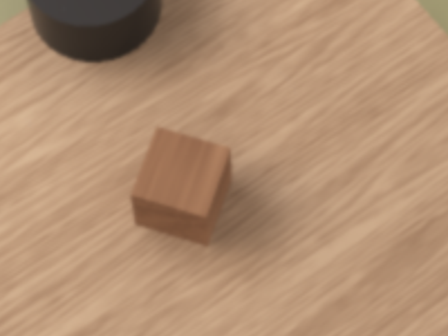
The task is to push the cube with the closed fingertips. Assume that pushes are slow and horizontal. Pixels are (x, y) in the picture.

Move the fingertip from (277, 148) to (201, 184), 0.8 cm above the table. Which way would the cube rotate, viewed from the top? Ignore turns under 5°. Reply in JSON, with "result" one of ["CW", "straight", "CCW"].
{"result": "straight"}
